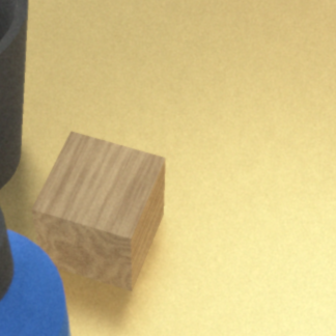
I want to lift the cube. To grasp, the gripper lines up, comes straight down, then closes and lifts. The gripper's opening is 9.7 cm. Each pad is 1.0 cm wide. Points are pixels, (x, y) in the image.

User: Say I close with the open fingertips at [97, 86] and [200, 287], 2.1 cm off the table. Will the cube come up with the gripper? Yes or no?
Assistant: No
